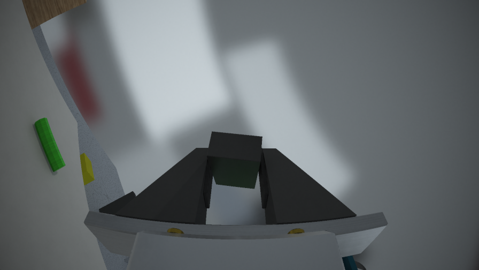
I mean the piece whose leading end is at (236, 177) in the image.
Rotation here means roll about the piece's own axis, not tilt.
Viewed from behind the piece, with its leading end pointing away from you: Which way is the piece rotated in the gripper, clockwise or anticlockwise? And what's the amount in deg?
7° clockwise
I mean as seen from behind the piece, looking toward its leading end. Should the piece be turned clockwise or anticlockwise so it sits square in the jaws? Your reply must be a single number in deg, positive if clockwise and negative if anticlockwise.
-7
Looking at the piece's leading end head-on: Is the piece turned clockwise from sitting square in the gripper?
no
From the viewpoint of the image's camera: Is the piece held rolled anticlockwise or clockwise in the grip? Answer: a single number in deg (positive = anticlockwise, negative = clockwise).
-7
